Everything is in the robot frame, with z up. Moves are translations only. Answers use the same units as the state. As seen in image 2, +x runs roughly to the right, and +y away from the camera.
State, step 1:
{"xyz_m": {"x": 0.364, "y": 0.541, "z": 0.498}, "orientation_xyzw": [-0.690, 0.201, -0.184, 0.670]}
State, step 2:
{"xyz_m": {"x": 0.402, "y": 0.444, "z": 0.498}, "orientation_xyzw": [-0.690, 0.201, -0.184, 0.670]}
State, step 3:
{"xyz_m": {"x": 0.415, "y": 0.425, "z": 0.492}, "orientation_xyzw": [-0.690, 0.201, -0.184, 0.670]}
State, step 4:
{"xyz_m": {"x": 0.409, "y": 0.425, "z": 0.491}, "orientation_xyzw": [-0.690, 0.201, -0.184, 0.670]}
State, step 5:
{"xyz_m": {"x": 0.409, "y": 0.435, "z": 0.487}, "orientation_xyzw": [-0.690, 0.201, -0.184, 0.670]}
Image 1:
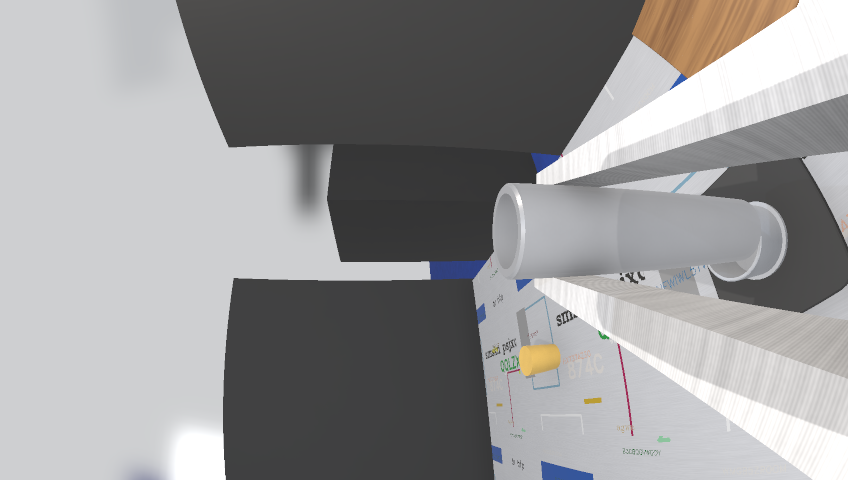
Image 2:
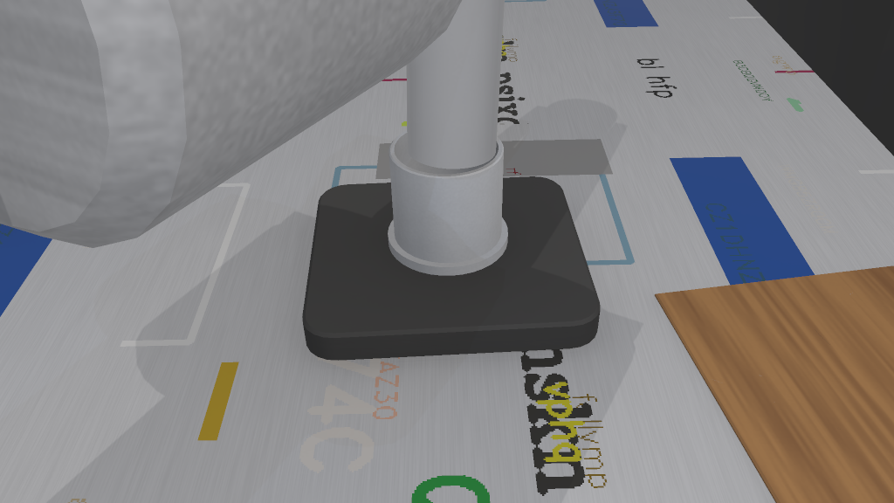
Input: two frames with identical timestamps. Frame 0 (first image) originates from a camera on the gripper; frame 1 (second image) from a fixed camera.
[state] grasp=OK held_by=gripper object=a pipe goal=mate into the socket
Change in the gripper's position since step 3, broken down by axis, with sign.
{"x": -0.006, "y": 0.010, "z": -0.005}
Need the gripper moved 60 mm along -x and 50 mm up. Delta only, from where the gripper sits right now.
{"x": -0.060, "y": 0.000, "z": 0.050}
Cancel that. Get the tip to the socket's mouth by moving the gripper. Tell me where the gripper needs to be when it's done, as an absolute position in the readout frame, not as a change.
{"x": 0.408, "y": 0.443, "z": 0.483}
